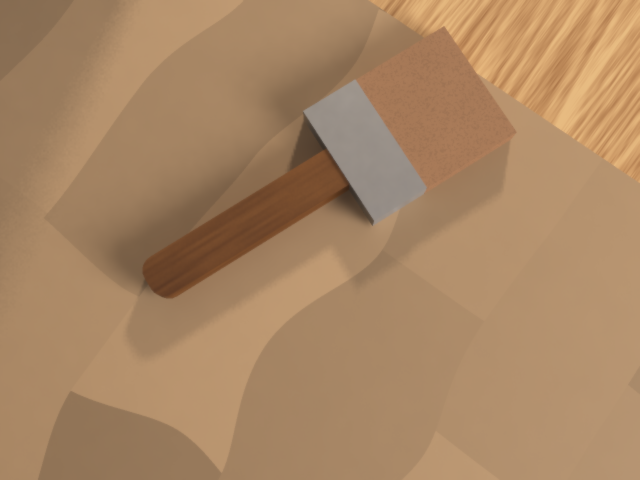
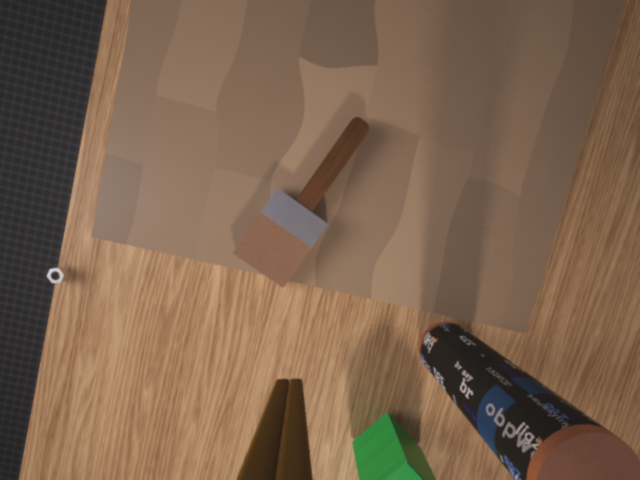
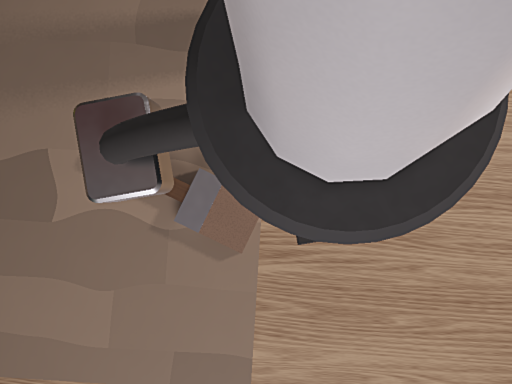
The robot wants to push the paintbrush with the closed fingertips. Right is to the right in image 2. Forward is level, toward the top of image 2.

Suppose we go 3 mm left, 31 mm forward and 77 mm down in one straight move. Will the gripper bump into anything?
No
